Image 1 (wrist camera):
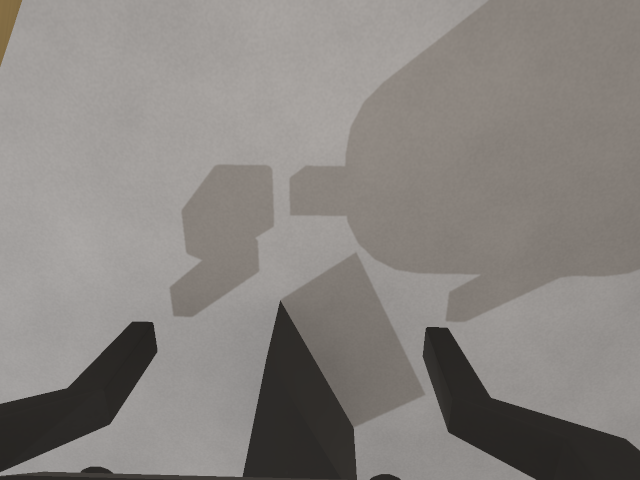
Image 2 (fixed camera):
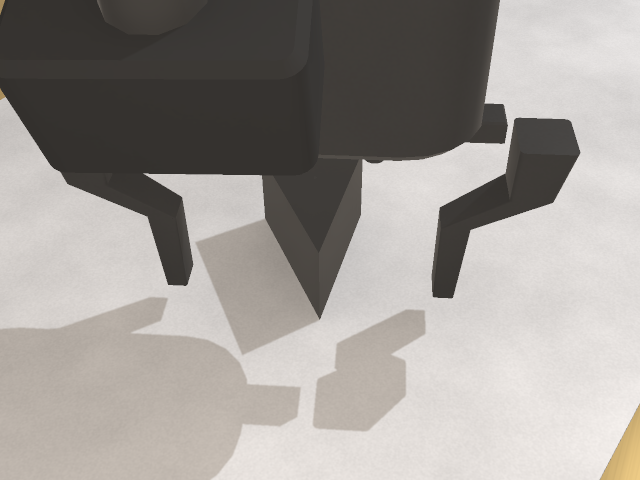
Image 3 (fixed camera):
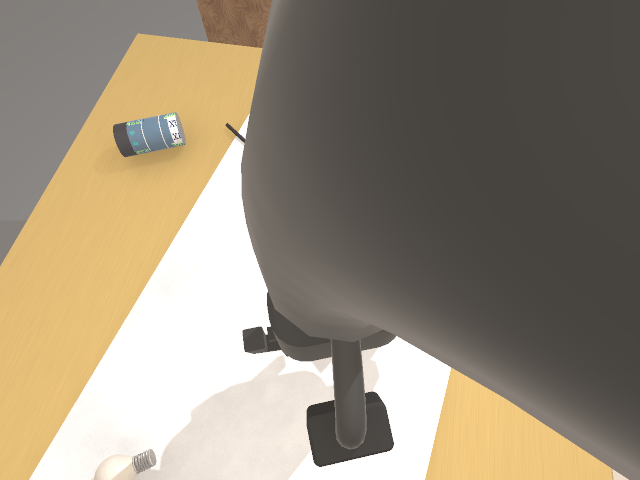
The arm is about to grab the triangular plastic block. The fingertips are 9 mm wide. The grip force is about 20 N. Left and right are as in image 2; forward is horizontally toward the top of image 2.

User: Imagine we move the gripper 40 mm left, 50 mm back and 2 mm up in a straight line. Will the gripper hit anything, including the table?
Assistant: No
